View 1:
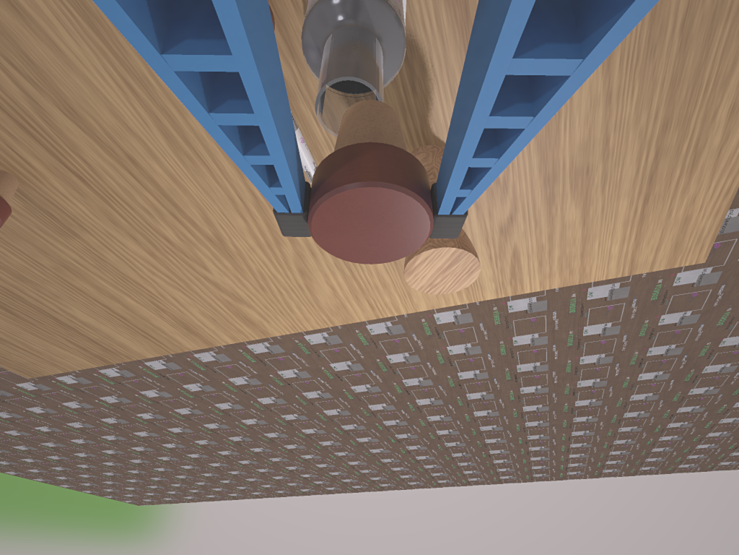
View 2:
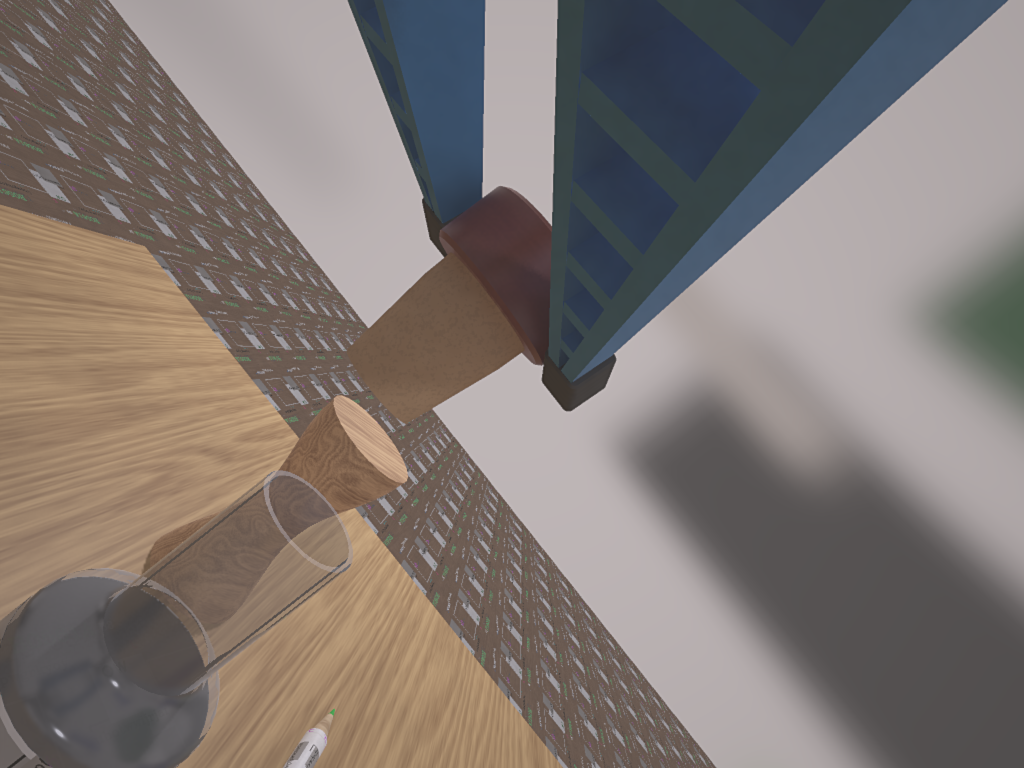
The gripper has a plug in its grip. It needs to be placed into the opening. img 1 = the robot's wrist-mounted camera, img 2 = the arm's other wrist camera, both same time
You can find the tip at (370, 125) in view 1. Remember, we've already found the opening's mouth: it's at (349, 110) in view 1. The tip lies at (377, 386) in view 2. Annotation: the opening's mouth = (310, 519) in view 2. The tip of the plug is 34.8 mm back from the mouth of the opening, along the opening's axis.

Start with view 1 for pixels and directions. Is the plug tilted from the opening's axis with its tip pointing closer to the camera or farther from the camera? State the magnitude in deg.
4° closer

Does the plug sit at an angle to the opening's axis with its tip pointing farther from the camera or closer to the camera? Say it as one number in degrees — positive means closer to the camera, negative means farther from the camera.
4

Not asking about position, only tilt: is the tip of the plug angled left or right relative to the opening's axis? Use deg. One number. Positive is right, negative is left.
-1
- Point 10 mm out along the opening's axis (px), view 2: (343, 494)
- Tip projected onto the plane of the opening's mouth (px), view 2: (252, 486)
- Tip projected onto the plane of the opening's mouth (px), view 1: (370, 74)
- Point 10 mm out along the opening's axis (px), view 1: (348, 123)
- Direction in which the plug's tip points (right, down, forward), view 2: [-0.79, 0.61, -0.03]
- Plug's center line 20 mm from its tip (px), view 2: (452, 329)

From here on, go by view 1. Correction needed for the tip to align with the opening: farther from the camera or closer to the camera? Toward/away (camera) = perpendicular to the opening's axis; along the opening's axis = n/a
Farther

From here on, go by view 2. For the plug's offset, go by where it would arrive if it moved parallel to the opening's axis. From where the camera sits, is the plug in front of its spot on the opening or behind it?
in front

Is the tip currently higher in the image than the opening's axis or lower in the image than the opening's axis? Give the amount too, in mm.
14.1 mm higher

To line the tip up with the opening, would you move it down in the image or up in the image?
Down

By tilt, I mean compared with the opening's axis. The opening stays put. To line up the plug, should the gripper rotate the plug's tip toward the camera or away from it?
Rotate the tip 4° away from the camera.

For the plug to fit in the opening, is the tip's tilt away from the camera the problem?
No
